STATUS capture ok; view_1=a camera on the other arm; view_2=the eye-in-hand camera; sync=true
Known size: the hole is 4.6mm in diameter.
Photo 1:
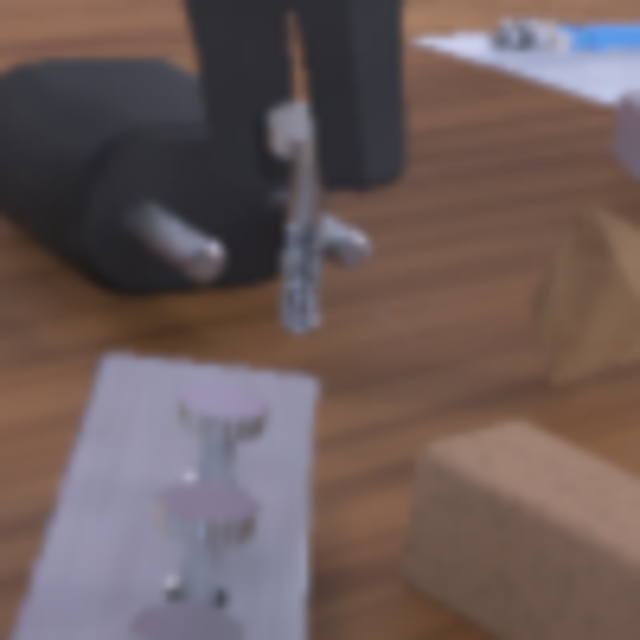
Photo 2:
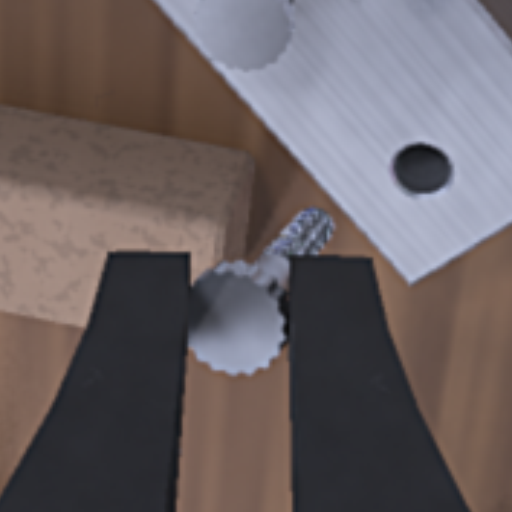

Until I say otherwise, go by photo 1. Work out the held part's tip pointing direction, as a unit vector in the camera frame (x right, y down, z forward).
[0.00, 0.81, 0.58]
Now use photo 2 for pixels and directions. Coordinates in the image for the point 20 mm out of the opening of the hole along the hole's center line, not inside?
(389, 312)
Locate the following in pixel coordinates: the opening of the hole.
(421, 171)
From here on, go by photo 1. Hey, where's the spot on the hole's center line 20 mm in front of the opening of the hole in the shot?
(250, 182)
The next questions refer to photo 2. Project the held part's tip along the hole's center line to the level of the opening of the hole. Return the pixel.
(334, 166)
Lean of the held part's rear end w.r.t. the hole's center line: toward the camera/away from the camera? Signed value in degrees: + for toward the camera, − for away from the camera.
9.7
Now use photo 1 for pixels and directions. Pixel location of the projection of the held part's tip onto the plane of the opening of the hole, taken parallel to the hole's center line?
(287, 422)
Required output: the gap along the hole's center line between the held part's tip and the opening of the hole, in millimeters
9.2 mm
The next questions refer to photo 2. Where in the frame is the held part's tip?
(315, 225)
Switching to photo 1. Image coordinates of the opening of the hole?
(228, 397)
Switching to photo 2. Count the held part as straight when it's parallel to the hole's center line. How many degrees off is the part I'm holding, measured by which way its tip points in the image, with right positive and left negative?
8.8°
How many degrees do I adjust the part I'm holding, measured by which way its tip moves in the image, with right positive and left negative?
-8.8°
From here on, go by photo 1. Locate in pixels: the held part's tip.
(298, 324)
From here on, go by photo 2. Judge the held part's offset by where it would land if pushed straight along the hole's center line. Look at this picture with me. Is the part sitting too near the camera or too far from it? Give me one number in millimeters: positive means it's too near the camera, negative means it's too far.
-1.7 mm
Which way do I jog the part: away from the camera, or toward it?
toward
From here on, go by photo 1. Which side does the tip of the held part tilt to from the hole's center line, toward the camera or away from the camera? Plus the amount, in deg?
Away, 12.8°
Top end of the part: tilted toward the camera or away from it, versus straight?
Toward
